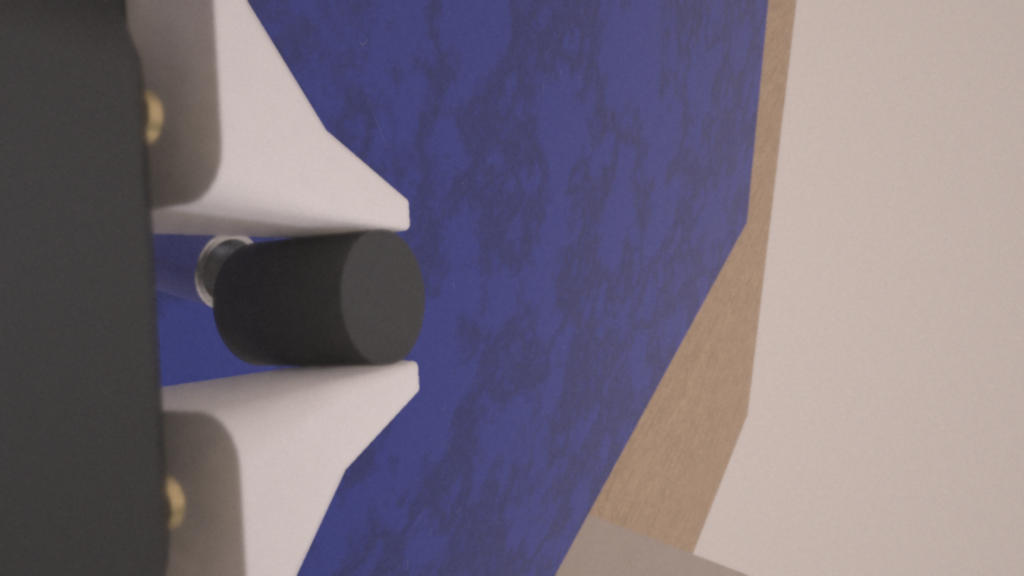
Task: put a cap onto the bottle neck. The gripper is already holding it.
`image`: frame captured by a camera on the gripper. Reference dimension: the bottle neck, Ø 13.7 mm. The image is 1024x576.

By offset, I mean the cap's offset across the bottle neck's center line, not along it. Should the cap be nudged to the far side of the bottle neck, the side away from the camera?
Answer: Yes
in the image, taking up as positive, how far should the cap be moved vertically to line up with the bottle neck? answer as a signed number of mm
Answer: +3.8 mm
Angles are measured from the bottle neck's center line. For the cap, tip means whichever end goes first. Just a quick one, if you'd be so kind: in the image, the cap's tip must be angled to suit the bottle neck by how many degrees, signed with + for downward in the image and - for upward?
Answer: -14.6°
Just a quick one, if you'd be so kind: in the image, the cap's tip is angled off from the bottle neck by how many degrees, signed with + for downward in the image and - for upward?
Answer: +14.6°
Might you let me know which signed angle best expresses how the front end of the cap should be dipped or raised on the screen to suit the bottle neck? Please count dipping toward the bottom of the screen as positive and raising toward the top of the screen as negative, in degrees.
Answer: -14.6°
